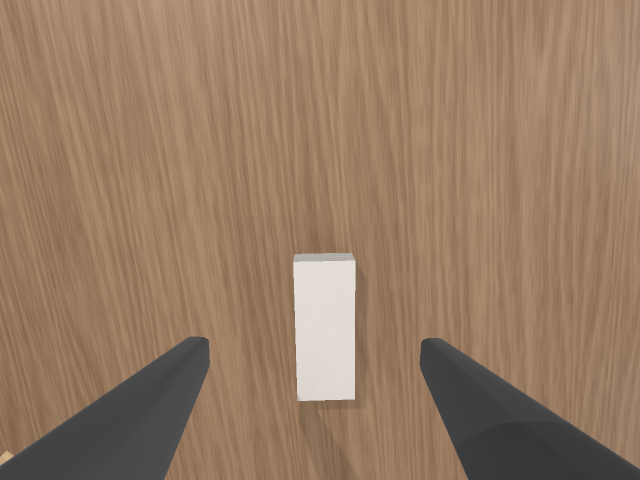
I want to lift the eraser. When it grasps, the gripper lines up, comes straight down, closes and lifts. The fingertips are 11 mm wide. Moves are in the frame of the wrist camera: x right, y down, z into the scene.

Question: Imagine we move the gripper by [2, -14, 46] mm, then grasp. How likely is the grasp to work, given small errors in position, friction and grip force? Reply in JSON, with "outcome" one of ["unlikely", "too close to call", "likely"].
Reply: {"outcome": "likely"}
